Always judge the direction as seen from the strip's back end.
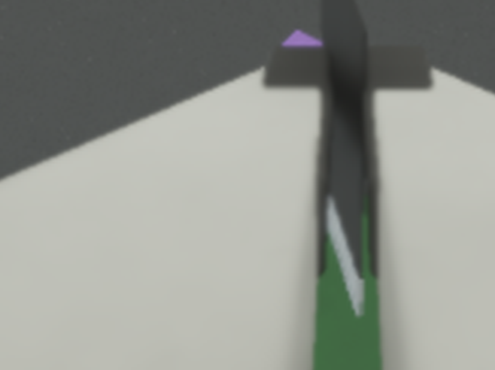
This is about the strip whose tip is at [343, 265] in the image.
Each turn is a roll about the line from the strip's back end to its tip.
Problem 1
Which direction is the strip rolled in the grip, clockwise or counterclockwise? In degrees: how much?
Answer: Counterclockwise, 16.2 degrees
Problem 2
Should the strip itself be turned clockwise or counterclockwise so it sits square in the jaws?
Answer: Clockwise
